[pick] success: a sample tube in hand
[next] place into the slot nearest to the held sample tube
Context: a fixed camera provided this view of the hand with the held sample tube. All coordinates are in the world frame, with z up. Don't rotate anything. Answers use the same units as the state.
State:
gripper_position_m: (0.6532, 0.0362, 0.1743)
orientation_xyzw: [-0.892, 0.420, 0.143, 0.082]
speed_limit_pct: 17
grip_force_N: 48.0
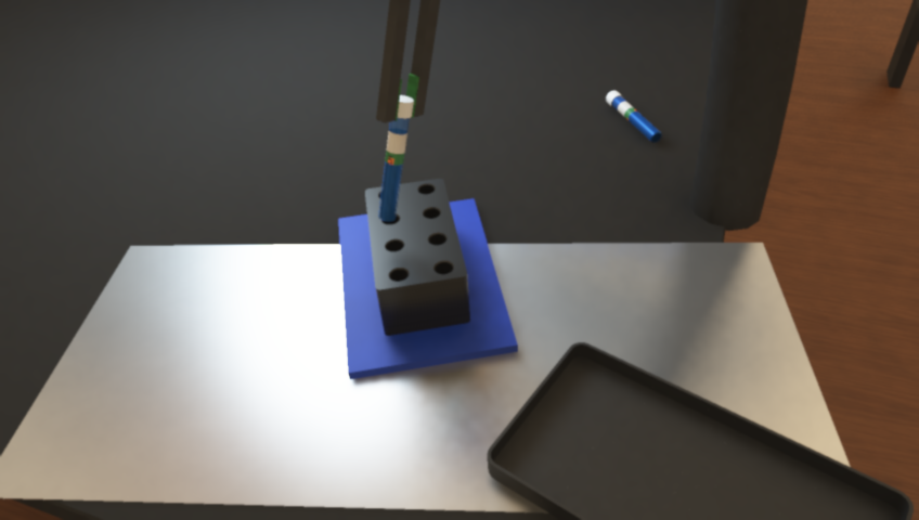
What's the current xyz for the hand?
(0.6532, 0.0362, 0.1743)
